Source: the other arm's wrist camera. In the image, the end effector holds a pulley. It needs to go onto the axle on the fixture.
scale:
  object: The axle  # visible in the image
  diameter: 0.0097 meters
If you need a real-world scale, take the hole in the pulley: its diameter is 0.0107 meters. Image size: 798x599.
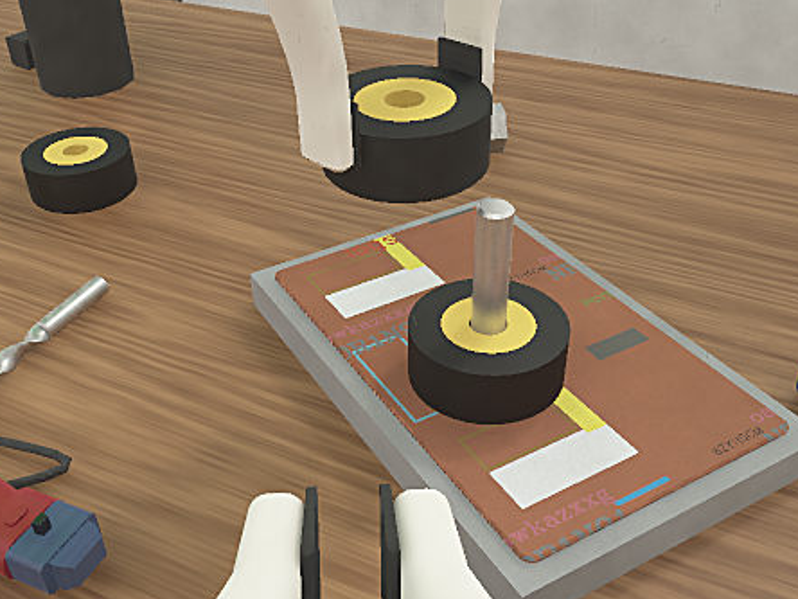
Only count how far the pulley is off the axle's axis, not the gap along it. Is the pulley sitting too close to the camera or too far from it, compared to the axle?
Too far
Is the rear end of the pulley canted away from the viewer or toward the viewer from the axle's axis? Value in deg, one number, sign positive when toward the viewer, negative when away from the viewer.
1
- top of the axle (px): [495, 206]
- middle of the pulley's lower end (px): [405, 162]
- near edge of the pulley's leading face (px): [401, 205]
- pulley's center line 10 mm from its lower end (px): [405, 128]
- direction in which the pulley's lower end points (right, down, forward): [0.04, 0.78, 0.62]
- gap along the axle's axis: 2.8 mm
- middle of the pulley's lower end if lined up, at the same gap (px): [496, 196]
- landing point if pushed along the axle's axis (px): [405, 172]
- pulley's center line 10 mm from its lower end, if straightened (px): [405, 127]
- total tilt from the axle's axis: 1°
